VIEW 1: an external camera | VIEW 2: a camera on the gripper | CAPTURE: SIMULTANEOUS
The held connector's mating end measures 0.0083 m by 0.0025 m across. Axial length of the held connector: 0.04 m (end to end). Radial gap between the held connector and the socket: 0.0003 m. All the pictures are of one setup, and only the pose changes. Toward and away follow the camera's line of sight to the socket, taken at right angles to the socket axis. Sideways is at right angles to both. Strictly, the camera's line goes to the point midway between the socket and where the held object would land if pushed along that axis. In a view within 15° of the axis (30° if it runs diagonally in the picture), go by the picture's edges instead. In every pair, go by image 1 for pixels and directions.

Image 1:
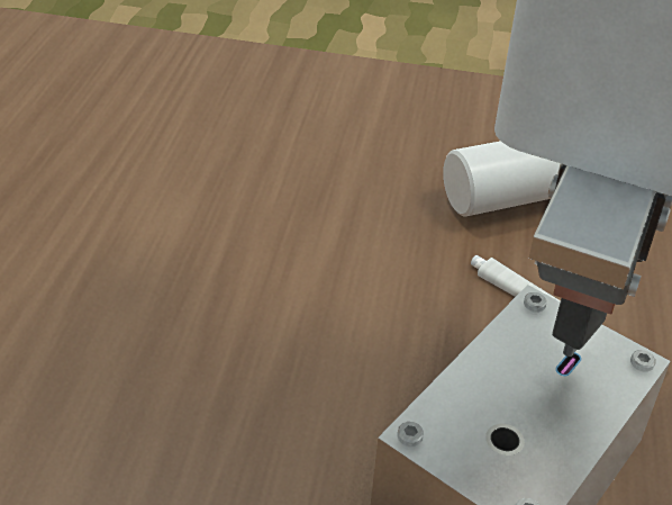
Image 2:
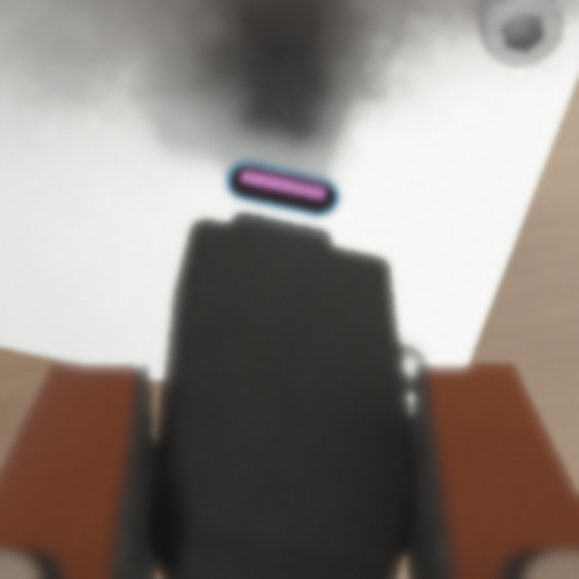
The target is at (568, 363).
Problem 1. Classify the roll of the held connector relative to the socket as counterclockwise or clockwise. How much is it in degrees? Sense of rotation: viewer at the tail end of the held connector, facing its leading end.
0°
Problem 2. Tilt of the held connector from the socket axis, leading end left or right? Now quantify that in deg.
0°
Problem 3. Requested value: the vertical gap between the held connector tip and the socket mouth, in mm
6 mm

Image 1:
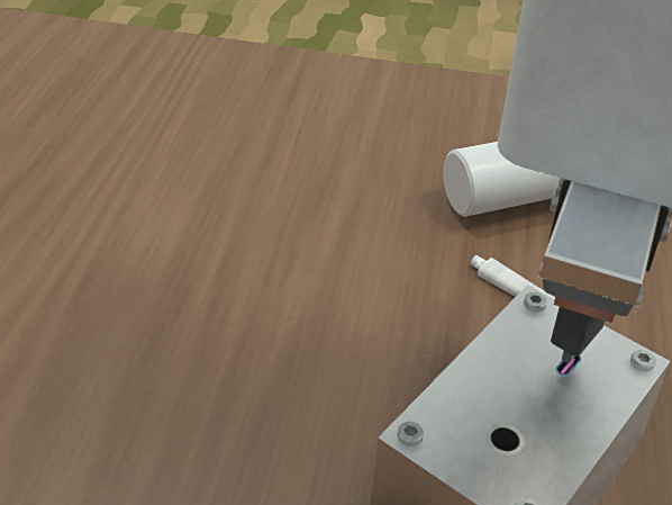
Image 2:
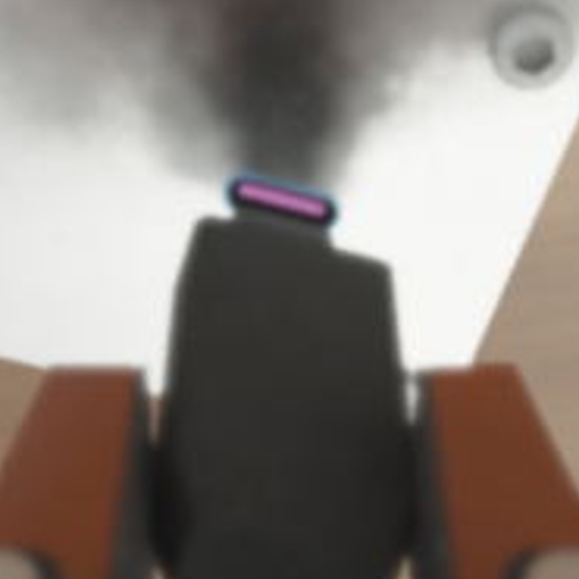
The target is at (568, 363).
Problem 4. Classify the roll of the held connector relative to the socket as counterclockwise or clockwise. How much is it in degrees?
0°
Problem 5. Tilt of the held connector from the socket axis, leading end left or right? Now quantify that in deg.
0°
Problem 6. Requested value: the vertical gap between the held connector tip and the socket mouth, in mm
4 mm

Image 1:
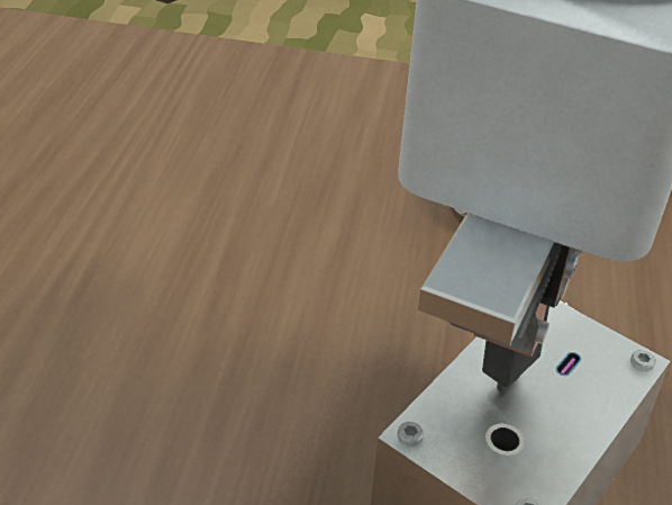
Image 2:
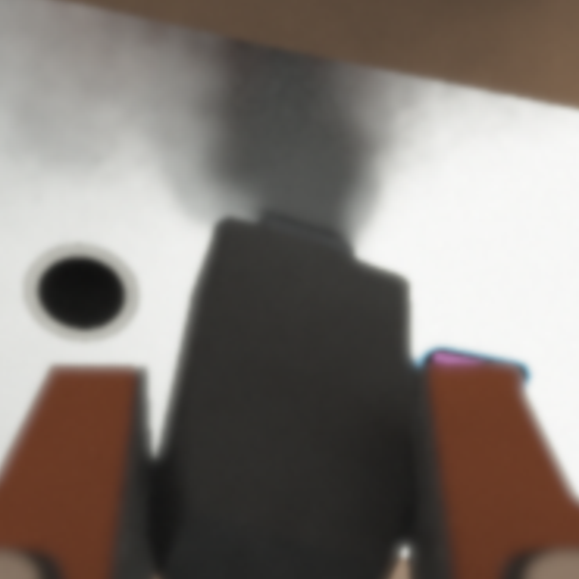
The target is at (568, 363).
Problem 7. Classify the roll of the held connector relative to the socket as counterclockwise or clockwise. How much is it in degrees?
clockwise, 6°
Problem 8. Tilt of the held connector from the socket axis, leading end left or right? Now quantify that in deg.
right, 2°
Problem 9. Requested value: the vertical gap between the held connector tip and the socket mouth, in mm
0 mm

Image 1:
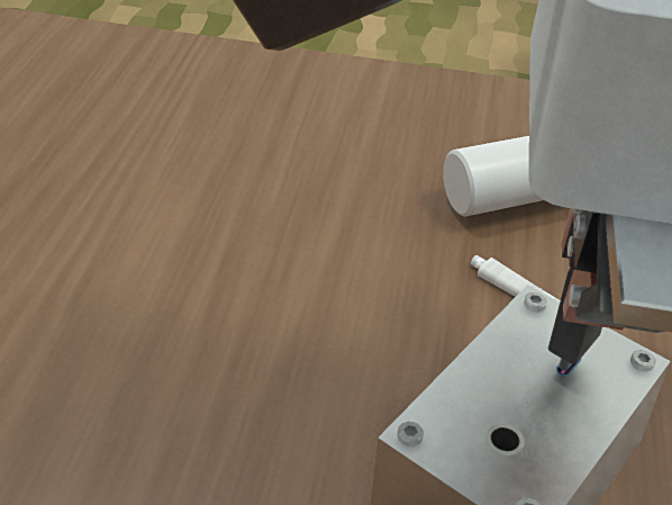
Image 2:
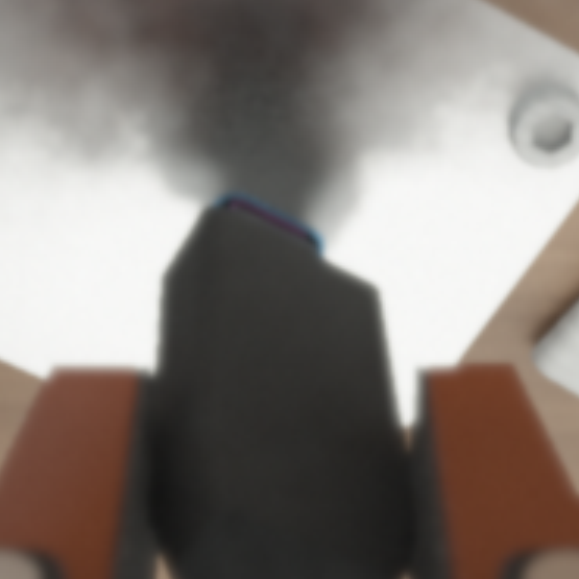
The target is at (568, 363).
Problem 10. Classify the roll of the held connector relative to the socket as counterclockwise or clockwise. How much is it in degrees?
0°
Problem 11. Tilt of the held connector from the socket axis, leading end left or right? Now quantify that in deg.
0°
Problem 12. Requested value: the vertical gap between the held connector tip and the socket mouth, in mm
1 mm

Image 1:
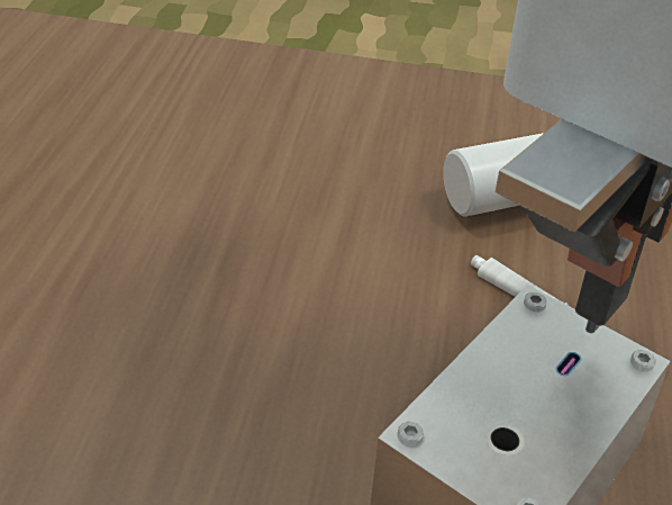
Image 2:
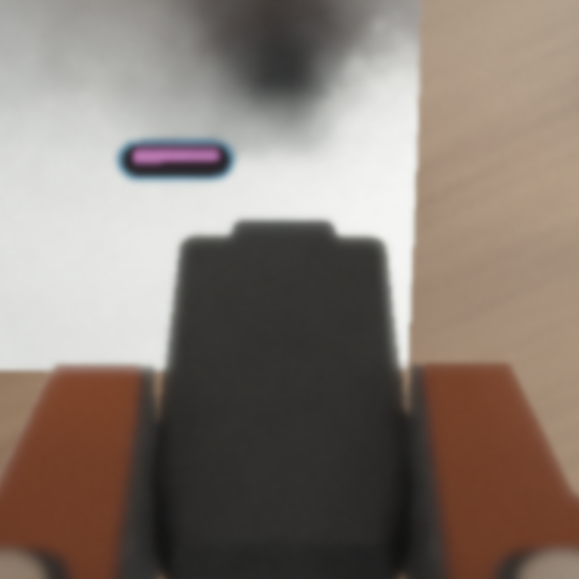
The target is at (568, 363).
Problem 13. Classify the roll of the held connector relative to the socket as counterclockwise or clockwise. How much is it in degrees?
0°
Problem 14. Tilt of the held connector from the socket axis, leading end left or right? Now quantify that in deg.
0°
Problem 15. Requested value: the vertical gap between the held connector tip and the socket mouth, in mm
9 mm
